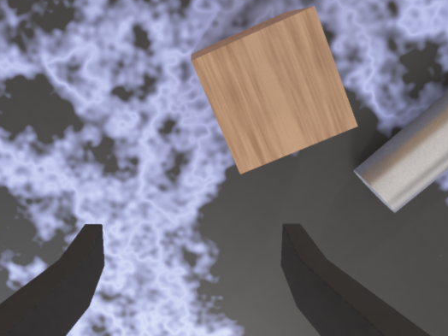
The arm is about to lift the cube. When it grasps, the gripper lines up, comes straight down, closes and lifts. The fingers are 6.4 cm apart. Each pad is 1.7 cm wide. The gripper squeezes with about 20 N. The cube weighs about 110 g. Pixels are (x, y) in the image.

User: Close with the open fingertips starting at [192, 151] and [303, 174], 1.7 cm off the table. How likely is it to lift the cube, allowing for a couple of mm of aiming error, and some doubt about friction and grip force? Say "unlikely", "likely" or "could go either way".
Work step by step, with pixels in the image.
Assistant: Way in: clear.
The fingers overlap it by 4.1 cm from their tips.
They only catch its edge, so the first finger pushes it aside.
Answer: unlikely
